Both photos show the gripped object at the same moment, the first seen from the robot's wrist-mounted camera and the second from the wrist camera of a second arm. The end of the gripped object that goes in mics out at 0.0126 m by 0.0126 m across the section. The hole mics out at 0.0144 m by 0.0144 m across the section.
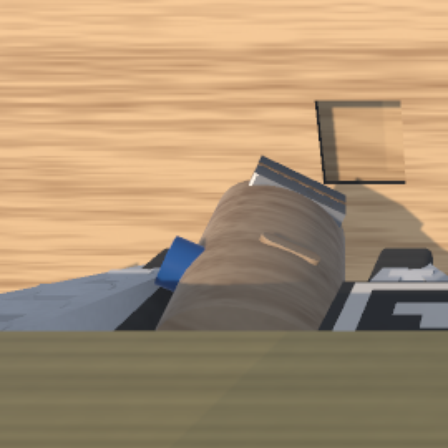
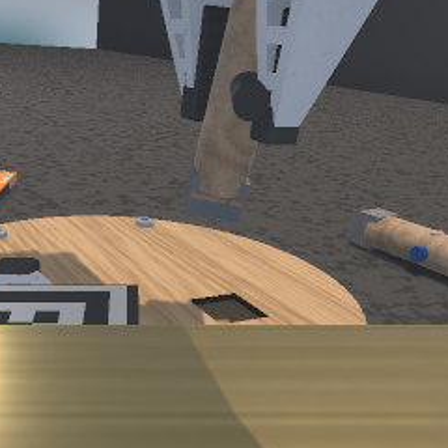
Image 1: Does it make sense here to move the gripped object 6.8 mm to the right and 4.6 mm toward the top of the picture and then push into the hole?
Not yet. Swing the gripped object's rear end 11° to the left, pivoting on its leading end. Twist it 31° anticlockwise, as seen from its rear end. Then make that move, and push it straight in.
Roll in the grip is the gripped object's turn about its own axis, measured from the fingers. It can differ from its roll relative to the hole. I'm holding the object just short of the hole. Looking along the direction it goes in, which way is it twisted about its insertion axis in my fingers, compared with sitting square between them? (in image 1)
Clockwise
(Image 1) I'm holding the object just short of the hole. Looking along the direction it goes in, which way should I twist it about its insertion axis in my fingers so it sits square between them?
Counterclockwise
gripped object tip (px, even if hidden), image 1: [286, 212]
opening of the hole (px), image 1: [361, 142]
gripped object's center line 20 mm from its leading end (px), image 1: [274, 263]
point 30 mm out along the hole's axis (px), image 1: [320, 193]
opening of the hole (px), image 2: [228, 307]
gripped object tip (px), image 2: [210, 207]
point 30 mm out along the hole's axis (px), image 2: [248, 188]
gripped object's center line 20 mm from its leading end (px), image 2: [232, 124]
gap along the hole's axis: 23.8 mm
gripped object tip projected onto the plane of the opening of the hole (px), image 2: [197, 298]
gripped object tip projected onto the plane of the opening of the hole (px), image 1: [324, 169]
